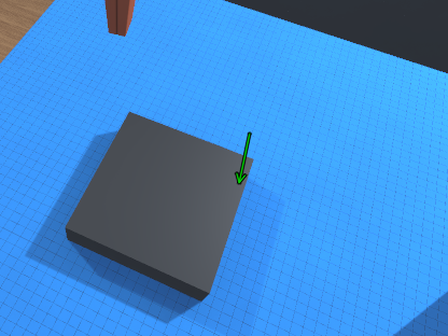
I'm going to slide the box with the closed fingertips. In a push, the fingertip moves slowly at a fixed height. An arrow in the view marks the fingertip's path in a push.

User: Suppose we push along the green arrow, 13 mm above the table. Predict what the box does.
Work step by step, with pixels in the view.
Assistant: The push goes from [249, 133] to [239, 182].
In the view, it goes mostly down.
The center of mass is at [162, 198].
The push's line passes right of the center of mass.
Pushing down, right of the center of mass, turns it clockwise.
Answer: It slides, and turns clockwise by about 15° (seen from above).
